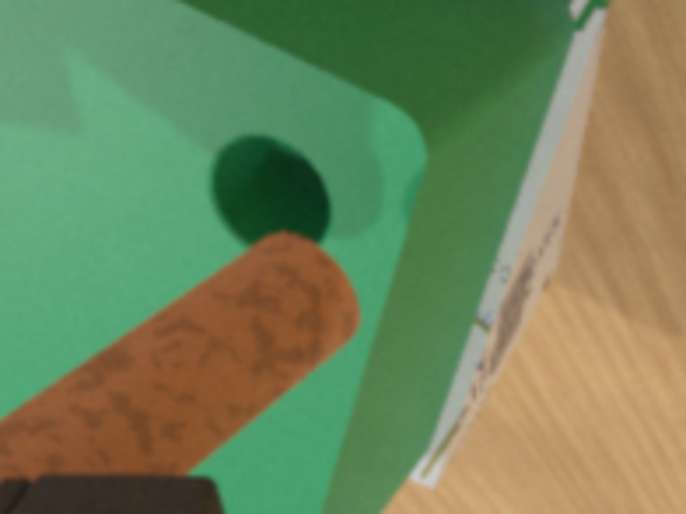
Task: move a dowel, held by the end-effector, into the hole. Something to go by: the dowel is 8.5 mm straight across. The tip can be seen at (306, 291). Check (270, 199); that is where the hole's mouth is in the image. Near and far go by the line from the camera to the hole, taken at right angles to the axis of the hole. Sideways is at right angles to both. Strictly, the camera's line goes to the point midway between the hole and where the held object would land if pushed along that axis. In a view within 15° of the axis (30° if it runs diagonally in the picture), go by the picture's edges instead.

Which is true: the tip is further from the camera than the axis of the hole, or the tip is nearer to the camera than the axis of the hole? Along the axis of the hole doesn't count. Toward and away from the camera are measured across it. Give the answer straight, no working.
Nearer

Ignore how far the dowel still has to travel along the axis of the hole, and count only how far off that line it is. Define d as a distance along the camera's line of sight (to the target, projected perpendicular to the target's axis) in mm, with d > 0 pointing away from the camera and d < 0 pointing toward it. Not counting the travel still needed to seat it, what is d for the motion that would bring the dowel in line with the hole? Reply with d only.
4.0

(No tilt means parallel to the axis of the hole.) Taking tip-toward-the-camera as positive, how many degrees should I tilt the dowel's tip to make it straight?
-15 degrees

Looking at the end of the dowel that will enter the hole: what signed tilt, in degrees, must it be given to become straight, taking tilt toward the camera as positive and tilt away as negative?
-15°

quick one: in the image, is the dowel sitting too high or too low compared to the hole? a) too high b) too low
b

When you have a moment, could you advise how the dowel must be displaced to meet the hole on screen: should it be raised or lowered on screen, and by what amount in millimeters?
Raised, 6.2 mm
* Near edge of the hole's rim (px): (310, 165)
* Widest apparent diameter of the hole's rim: 133 px
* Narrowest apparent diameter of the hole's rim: 102 px
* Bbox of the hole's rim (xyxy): [211, 137, 328, 257]
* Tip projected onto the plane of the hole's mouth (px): (364, 239)
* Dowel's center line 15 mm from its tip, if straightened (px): (192, 393)
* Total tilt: 15 deg
